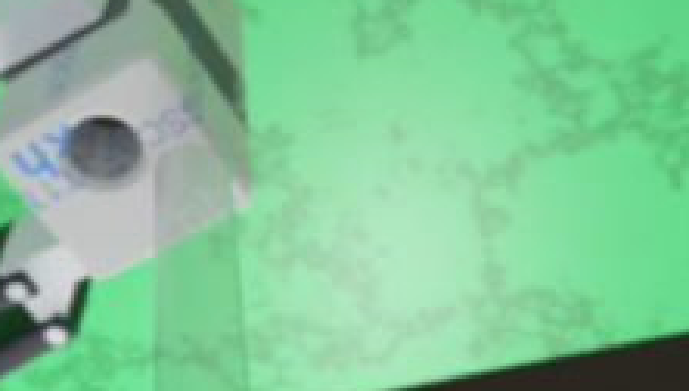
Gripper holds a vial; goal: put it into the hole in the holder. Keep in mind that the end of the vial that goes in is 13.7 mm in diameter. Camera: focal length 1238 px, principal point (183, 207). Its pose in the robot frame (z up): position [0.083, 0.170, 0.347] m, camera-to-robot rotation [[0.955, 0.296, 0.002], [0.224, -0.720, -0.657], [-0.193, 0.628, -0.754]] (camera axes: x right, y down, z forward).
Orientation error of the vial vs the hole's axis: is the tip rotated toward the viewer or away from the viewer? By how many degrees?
Toward, 1°

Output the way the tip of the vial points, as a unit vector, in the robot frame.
[-0.18, -0.14, -0.97]

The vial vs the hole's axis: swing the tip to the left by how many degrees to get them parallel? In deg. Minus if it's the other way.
-2

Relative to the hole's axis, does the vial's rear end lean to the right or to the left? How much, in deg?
Right, 2°

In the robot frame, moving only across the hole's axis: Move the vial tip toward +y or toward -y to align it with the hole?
-y

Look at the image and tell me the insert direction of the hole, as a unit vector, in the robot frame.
[-0.15, -0.16, -0.98]

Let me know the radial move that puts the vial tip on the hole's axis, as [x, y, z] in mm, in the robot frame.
[-16.0, -3.1, 2.9]

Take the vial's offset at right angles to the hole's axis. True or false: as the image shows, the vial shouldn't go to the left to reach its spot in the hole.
False

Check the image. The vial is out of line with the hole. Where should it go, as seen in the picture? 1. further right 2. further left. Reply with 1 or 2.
2
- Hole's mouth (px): (103, 152)
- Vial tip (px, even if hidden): (192, 173)
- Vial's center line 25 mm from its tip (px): (196, 254)
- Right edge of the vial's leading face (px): (226, 174)
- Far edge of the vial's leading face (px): (189, 201)
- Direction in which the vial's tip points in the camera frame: [-0.02, -0.56, 0.83]
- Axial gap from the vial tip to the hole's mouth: 6.0 mm
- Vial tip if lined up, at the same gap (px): (101, 169)
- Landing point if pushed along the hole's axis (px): (192, 156)
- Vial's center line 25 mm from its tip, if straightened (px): (191, 252)
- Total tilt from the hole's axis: 2°
